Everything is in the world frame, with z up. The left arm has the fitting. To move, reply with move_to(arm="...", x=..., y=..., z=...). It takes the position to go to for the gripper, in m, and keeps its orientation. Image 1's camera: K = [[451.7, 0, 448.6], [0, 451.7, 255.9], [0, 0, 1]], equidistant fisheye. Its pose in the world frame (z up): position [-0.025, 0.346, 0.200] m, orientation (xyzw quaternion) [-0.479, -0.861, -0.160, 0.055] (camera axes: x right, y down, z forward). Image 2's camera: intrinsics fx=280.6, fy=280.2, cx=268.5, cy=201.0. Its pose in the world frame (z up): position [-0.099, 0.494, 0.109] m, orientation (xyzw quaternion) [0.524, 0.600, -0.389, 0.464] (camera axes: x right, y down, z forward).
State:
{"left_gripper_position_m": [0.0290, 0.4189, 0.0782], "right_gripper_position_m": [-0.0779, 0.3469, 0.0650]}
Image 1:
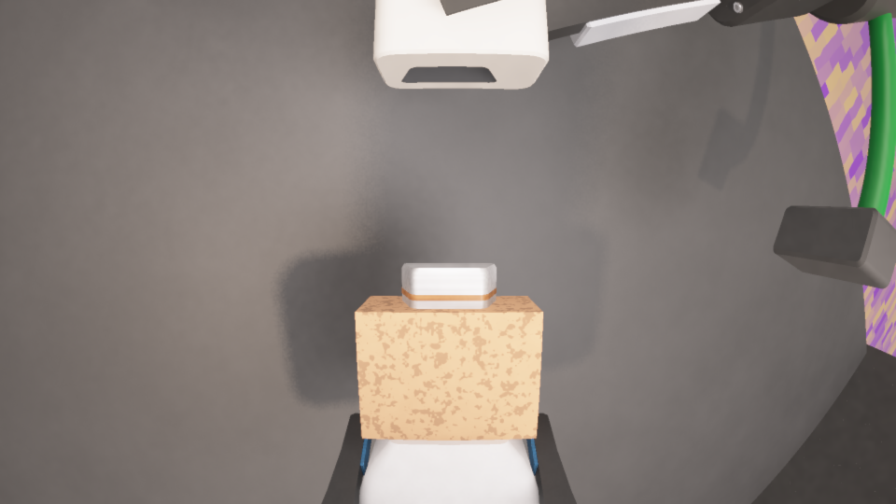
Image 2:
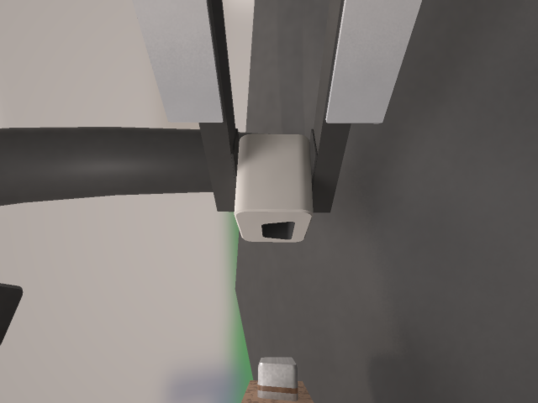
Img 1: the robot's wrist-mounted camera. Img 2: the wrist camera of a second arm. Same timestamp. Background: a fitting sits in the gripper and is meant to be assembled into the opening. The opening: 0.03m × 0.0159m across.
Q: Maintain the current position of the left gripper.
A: move_to(arm="left", x=0.0290, y=0.4189, z=0.0782)
